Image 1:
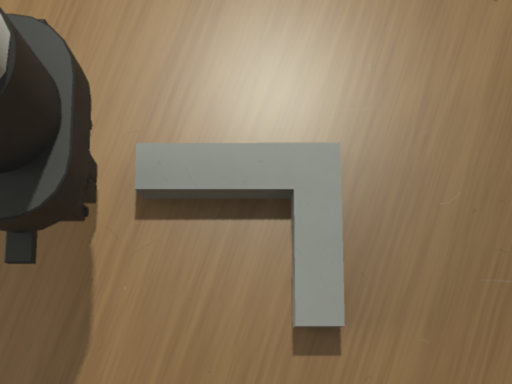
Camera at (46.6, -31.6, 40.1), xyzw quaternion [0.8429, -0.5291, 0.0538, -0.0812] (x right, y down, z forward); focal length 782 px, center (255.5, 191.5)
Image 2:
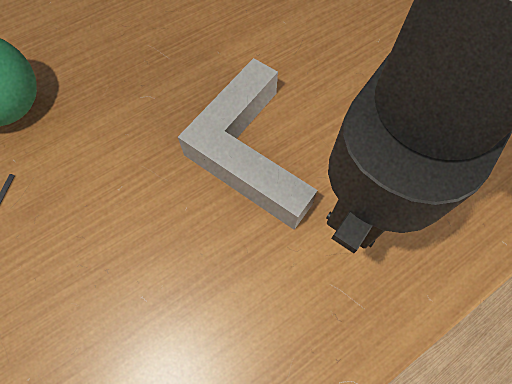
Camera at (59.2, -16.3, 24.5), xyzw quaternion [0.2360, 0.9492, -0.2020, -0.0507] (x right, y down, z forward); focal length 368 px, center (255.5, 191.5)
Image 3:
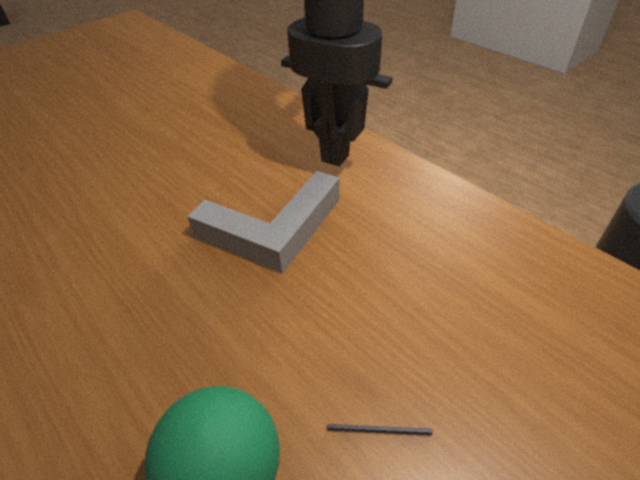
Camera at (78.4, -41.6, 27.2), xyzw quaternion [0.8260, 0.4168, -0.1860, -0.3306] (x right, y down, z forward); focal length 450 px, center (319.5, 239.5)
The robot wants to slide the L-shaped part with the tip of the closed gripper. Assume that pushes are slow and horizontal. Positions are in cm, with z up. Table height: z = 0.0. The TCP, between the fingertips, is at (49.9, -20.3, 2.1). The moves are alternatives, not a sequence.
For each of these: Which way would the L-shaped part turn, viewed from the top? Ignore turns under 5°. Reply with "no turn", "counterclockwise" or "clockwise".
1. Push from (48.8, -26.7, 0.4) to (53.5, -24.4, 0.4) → clockwise
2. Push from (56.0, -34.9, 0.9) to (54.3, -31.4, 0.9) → no turn
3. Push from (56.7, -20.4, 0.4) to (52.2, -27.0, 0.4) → counterclockwise
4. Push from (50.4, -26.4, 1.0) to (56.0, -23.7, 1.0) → clockwise
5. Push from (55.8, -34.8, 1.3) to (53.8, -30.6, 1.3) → no turn
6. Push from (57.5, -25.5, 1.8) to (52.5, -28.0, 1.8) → counterclockwise
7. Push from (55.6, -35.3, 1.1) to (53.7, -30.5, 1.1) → no turn
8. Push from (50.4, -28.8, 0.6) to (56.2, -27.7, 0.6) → clockwise
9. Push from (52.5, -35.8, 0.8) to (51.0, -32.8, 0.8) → clockwise
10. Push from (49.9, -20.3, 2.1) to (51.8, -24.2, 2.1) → no turn
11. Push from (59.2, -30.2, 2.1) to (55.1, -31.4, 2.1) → clockwise
